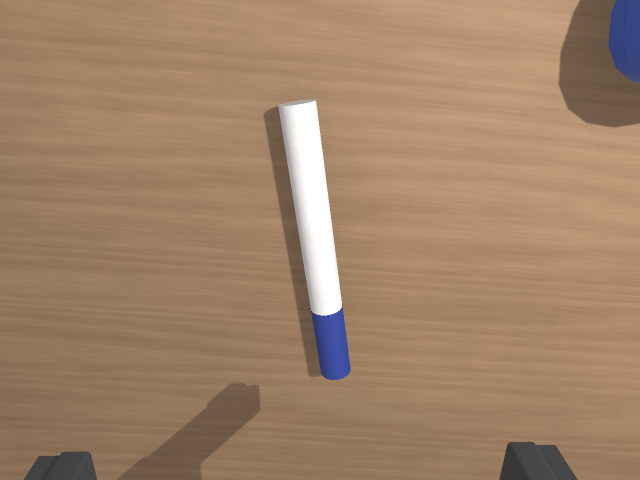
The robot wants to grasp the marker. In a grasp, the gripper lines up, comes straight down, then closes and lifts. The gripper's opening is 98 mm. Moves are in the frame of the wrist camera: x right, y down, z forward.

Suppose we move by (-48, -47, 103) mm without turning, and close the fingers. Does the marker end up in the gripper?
No
